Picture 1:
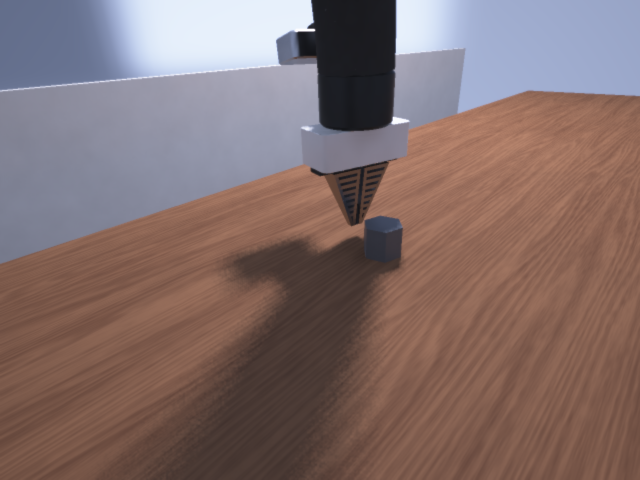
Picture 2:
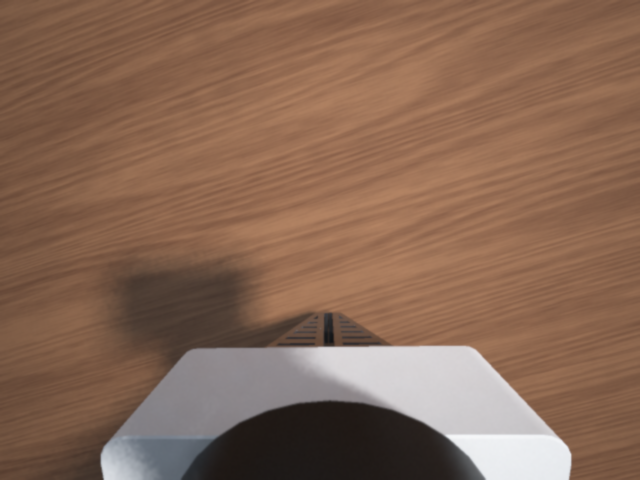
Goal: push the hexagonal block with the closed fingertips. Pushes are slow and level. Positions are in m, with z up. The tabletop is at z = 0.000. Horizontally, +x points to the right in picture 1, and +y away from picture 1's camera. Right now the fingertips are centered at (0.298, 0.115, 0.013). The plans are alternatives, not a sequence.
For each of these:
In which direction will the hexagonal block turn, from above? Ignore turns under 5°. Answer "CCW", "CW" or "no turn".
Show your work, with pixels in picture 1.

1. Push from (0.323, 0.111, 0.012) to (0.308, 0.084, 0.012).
Center of mass: (382, 238)
Path: (380, 225) to (368, 238)
Looking along the push, its line passes 0.014 m right of the center of mass.
Pushing on the right turns it counterclockwise.
Answer: CCW

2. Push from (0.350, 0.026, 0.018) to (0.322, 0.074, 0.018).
Center of mass: (382, 238)
Path: (430, 263) to (385, 236)
The line of the push goes through the center of mass.
That leaves almost no lever to turn it.
Answer: no turn

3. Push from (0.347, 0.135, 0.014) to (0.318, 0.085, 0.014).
Center of mass: (382, 238)
Path: (400, 213) to (379, 236)
Looking along the push, its line passes 0.005 m right of the center of mass.
Pushing on the right turns it counterclockwise.
Answer: CCW
